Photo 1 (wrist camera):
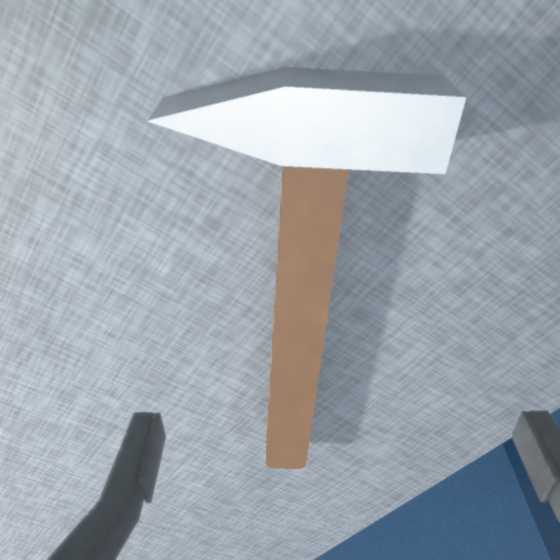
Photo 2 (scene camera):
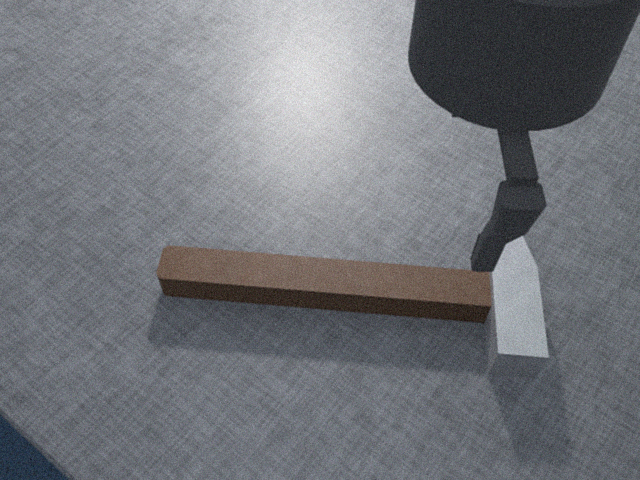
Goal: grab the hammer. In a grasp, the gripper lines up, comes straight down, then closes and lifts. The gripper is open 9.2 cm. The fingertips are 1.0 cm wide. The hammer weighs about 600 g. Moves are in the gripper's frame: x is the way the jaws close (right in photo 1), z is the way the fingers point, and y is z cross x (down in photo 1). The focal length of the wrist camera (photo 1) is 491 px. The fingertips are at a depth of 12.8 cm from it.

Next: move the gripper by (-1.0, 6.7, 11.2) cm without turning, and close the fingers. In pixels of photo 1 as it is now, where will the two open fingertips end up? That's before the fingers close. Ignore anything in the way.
(205, 326) and (380, 325)

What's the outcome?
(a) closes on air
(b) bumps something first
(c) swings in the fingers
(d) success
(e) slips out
c

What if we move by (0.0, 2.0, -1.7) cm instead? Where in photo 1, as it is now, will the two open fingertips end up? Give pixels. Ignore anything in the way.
(162, 529) and (519, 528)

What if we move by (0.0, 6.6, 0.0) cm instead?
(192, 545) and (462, 544)

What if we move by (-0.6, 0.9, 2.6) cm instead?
(164, 373) and (456, 371)

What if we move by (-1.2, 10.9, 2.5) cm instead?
(183, 534) and (395, 533)

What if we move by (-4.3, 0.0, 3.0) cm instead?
(44, 345) and (339, 343)

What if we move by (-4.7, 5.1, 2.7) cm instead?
(72, 450) and (321, 449)
